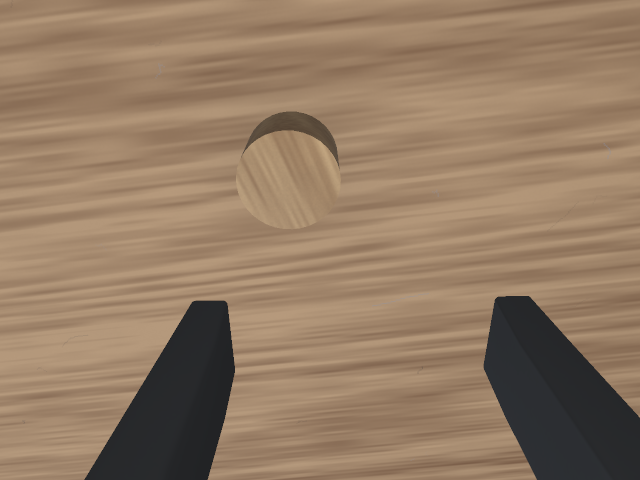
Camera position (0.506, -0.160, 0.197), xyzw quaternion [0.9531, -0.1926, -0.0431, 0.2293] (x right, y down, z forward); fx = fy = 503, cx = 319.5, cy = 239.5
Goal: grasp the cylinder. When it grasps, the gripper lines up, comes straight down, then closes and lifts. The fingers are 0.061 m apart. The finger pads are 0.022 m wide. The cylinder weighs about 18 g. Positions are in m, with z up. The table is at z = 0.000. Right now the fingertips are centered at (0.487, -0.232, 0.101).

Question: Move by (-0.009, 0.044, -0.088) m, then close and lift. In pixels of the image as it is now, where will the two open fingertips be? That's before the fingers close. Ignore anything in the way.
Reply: (189, 102) and (359, 99)

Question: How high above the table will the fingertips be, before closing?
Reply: 0.013 m

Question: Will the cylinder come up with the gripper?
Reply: No

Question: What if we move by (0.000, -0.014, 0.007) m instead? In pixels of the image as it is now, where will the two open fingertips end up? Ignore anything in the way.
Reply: (254, 400) and (512, 396)

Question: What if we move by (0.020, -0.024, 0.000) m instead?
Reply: (345, 383) and (589, 380)

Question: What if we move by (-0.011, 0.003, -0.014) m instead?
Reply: (198, 310) and (429, 307)

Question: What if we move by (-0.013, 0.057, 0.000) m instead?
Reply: (36, 142) and (350, 138)

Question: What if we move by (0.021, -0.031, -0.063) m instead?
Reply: (347, 275) and (513, 273)

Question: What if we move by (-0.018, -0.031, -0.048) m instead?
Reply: (246, 335) and (419, 333)

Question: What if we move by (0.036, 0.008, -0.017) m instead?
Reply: (356, 224) and (603, 221)
